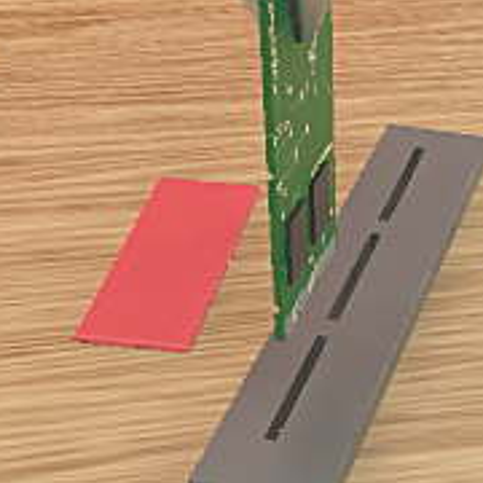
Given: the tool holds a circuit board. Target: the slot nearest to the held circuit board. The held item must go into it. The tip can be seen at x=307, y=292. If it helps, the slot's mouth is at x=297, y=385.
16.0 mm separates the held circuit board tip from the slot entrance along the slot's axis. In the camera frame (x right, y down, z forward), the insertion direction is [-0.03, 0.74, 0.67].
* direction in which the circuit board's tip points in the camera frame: [-0.04, 0.74, 0.67]
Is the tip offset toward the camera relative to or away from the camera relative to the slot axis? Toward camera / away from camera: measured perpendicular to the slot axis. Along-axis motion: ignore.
away
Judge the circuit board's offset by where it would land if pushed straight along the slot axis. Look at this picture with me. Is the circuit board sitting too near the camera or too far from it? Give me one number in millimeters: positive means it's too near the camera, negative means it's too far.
-7.2 mm
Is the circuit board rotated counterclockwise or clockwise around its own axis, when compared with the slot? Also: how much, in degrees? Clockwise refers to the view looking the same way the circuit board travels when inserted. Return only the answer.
0°
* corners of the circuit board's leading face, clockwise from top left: x=328, y=246, x=336, y=247, x=284, y=342, x=275, y=341
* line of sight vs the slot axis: 54°
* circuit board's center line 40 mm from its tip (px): x=300, y=90
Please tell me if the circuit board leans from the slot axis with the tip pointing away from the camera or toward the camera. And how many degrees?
0°
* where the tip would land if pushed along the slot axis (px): x=309, y=363
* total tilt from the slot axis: 0°
